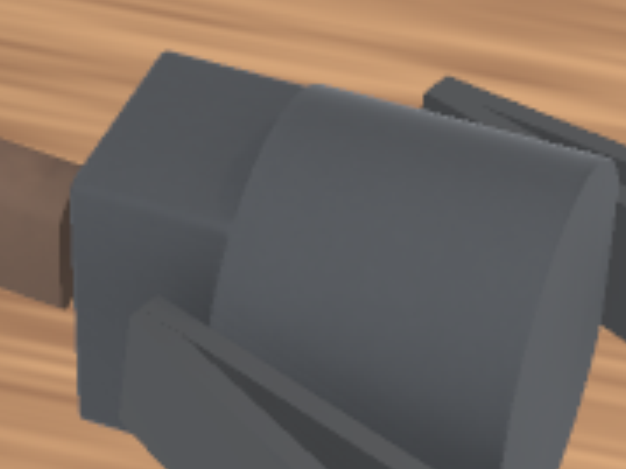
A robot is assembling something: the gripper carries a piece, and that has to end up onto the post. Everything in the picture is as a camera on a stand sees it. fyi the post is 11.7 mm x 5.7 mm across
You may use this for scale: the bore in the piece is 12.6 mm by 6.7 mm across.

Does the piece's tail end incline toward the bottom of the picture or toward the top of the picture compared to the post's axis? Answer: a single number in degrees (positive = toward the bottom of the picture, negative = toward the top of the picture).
-3

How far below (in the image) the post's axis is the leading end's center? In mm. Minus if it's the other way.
-1.3

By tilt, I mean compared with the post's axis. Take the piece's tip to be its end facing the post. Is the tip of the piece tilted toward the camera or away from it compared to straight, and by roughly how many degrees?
Away from the camera, 4°

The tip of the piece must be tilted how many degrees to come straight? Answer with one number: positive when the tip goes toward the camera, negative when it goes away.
+4°

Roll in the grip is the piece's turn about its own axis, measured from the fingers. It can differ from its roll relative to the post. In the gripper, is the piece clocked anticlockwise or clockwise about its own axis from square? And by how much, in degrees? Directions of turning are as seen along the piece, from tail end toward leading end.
2° anticlockwise

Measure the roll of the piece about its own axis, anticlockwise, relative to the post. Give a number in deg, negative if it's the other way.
-8

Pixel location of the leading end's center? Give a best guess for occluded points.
(121, 235)

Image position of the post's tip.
(76, 239)

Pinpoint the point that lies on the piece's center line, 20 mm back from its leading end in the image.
(390, 310)

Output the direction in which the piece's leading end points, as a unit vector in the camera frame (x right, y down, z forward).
[-0.93, -0.25, 0.26]

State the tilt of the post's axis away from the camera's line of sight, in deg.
74

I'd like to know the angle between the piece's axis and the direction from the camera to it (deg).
72

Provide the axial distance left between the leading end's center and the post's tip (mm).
3.5
